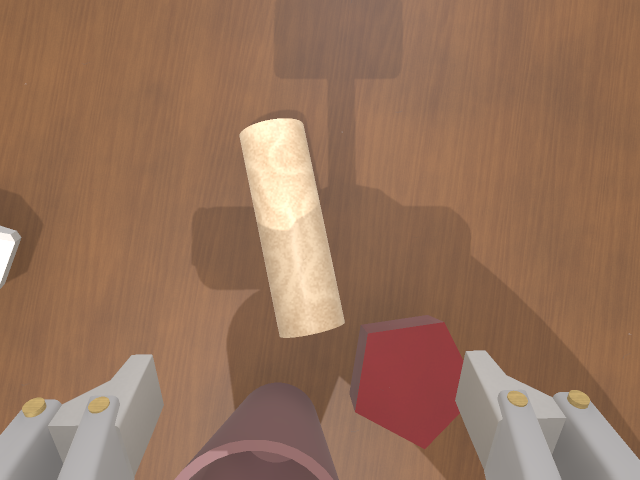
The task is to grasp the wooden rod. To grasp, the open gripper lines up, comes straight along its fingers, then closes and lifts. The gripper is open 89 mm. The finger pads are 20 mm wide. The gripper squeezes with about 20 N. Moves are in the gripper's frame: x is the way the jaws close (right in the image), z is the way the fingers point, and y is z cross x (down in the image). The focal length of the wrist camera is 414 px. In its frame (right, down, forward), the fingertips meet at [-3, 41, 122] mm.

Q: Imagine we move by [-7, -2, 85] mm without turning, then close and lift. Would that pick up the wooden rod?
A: No.

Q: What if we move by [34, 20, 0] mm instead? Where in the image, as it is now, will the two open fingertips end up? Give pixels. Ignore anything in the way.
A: [278, 425] and [556, 420]

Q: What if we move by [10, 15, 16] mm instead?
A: [210, 378] and [467, 375]

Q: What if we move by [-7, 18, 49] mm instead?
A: [186, 325] and [398, 323]

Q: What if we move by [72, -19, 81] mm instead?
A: [371, 211] and [566, 211]
